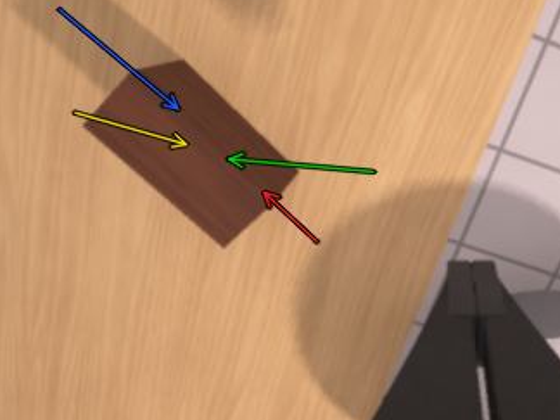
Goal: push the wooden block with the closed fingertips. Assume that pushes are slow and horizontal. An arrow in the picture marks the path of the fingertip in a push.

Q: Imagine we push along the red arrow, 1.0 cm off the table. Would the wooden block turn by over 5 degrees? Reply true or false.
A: false
